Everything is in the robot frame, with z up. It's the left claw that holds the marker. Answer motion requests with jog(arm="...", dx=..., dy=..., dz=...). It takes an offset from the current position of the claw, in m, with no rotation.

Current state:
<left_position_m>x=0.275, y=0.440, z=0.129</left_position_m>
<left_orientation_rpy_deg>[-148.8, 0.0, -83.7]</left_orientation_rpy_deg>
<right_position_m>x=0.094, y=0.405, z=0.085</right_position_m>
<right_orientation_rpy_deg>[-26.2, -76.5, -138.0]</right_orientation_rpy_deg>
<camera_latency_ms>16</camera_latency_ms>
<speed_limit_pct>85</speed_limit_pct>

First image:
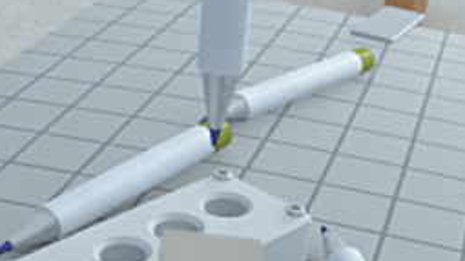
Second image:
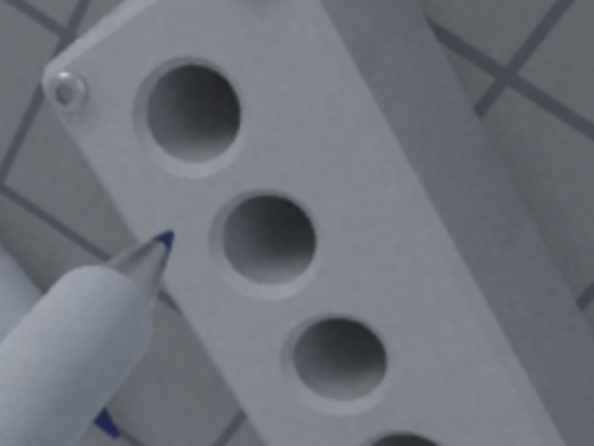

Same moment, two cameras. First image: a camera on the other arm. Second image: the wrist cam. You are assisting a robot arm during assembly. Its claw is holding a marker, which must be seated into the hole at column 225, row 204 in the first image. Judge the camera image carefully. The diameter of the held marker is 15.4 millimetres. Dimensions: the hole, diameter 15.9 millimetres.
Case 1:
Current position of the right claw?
x=0.094, y=0.405, z=0.085
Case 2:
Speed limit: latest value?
85%
